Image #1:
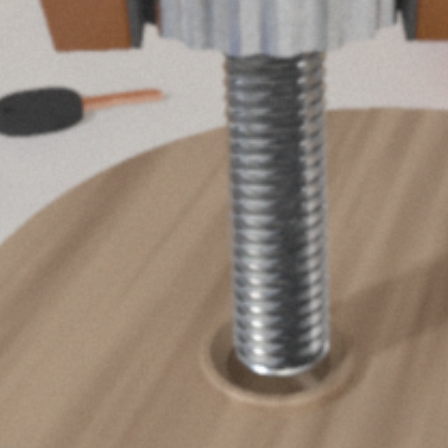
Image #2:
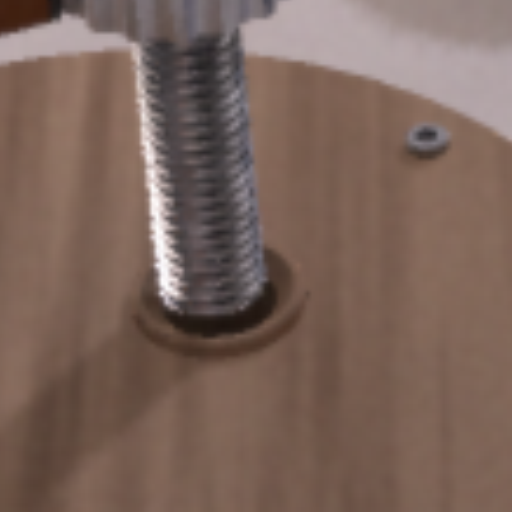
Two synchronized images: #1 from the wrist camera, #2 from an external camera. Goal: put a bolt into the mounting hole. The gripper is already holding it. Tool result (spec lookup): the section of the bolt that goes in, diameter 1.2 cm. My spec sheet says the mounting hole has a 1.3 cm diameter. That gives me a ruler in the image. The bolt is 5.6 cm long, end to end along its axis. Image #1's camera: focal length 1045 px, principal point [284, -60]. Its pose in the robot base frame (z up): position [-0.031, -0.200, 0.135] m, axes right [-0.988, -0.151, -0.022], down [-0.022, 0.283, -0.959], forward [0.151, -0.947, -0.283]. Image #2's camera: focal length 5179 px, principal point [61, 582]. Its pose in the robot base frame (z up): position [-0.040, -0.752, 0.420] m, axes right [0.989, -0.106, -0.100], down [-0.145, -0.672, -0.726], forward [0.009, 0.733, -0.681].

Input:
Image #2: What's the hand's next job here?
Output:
It's lined up and straight, so guide it straight in.
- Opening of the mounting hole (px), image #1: [278, 347]
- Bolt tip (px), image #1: [281, 347]
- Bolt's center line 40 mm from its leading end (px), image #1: [274, 48]
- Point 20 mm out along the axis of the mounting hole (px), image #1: [274, 205]
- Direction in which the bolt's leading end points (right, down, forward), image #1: [0.02, 0.96, 0.28]
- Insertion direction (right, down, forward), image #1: [0.02, 0.96, 0.28]
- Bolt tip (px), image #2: [213, 286]
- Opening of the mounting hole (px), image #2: [217, 287]
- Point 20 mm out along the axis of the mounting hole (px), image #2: [202, 146]
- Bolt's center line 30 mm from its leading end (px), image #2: [190, 72]
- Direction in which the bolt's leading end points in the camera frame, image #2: [0.10, 0.73, 0.68]
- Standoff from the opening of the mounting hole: 0.02 cm
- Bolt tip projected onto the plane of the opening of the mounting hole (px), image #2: [213, 287]
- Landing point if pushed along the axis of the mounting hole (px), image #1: [281, 348]
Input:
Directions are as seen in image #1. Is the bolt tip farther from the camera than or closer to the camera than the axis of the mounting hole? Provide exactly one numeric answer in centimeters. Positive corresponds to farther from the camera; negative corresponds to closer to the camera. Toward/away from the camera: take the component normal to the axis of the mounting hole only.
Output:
-0.02
